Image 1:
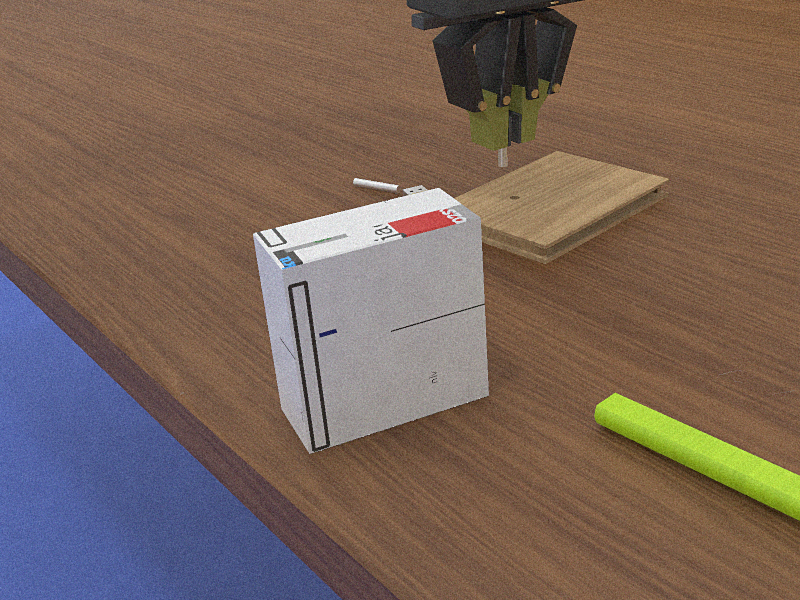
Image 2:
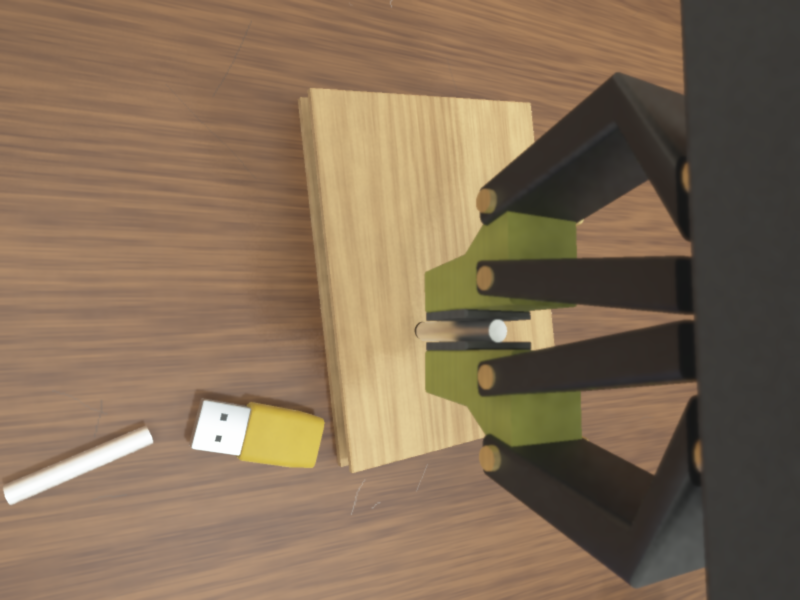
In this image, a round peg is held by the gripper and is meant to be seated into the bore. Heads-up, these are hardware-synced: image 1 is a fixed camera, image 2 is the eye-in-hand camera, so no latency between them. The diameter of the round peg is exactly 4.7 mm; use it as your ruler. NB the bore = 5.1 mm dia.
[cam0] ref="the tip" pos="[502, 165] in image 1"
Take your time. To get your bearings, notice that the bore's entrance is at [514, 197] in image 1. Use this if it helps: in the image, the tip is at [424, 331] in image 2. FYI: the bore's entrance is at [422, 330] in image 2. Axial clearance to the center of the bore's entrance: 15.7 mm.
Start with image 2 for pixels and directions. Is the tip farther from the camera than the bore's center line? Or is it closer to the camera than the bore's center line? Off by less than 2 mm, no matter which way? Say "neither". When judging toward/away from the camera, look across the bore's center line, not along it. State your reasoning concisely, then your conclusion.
Image 2: tip at [424, 331], bore at [422, 330]
Image 1: tip at [502, 165], bore at [514, 197]
Let g be the gap along the axis, d the offset away from image 2's camera, and s the offset downward in image 2
s ≈ 0.2 mm
In image 2 it looks 0.5 mm out along the axis: 0.51 g + 0.86 d = 0.5
In image 1 it looks 17.1 mm out along the axis: 0.92 g - 0.3 d - 0.24 s = 17.1
Solving: g = 15.8 mm, d = -8.8 mm
Answer: closer
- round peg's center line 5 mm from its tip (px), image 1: [502, 156]
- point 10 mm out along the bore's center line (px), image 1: [514, 180]
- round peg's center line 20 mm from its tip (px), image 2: [469, 331]
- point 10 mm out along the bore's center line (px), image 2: [440, 331]
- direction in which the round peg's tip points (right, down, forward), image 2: [-0.48, 0.05, 0.88]
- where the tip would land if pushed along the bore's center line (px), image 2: [395, 330]
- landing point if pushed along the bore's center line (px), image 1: [503, 193]
